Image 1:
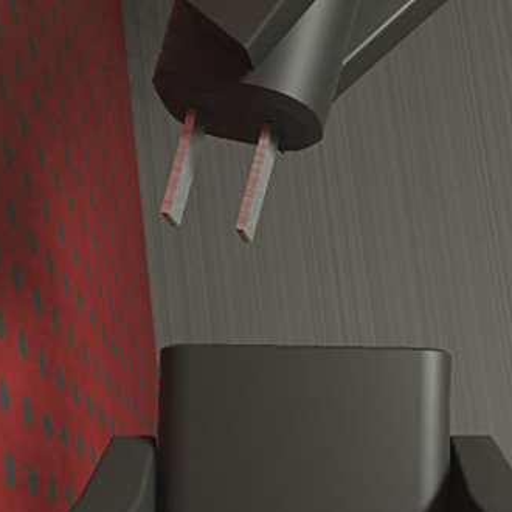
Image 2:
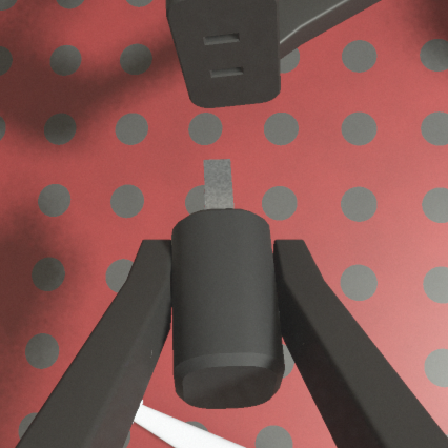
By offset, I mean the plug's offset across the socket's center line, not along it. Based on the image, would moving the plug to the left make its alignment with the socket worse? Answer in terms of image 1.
Yes
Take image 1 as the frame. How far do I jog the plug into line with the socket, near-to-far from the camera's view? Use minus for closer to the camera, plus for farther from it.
-5.7 mm
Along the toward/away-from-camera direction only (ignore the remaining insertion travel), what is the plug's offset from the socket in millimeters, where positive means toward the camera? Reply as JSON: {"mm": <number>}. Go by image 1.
{"mm": -5.7}
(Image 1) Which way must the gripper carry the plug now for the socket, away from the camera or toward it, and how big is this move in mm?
Toward the camera, 5.7 mm.
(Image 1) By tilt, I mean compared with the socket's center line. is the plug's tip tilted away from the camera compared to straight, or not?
yes
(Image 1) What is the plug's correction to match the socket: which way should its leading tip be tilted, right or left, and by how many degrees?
Right, 13.8 degrees
